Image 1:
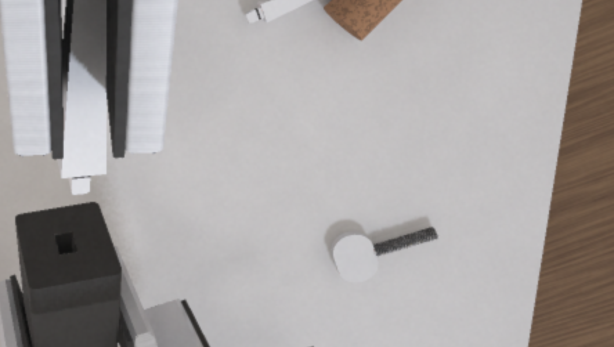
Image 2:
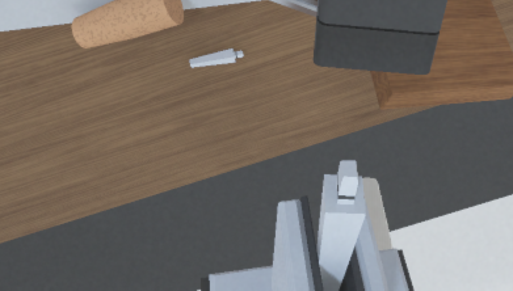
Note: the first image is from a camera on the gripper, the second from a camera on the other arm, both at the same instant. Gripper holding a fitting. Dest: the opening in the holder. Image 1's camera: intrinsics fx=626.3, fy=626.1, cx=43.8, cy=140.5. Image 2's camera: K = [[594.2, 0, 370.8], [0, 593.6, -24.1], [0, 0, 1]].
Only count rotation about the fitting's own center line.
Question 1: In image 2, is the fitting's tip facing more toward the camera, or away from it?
Toward
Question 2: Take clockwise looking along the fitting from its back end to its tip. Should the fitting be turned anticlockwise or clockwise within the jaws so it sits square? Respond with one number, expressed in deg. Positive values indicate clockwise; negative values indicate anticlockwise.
9
